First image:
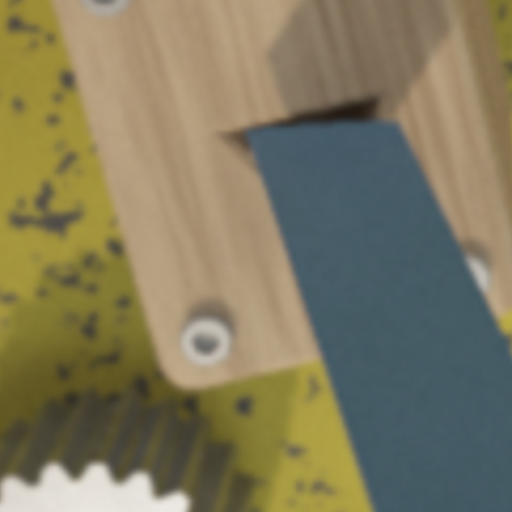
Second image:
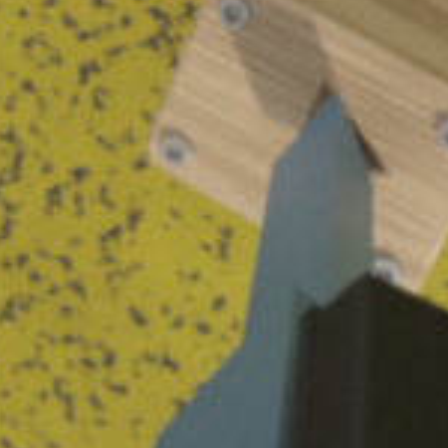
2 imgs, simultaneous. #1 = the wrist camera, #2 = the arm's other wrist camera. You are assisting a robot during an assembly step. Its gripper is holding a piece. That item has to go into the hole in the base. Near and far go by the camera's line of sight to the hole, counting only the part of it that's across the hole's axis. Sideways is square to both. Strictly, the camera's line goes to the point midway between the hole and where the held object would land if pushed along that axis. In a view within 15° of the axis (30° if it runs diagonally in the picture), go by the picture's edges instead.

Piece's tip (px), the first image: (320, 163)
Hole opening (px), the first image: (313, 158)
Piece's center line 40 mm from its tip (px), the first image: (417, 409)
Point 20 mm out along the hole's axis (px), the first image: (293, 230)
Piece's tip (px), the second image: (327, 145)
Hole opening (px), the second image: (332, 142)
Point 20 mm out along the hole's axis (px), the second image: (283, 208)
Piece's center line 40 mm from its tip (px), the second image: (318, 274)
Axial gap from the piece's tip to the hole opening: 2.8 mm
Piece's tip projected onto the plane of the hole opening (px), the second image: (334, 136)
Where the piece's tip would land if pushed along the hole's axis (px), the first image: (322, 154)
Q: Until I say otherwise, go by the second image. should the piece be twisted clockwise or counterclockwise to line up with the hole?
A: counterclockwise
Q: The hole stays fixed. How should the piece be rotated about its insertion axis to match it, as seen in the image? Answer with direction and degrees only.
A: counterclockwise 16.5 degrees
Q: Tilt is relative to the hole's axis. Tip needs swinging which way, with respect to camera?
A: Toward the camera.
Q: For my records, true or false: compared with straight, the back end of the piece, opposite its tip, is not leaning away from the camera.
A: True
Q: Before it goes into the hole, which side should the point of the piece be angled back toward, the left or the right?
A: It should be angled back toward the right.
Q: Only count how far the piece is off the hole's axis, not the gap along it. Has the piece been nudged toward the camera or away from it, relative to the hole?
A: Toward it
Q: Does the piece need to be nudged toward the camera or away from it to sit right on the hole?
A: Away from it
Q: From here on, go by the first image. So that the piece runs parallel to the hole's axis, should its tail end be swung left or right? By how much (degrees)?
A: Left, 17.7°
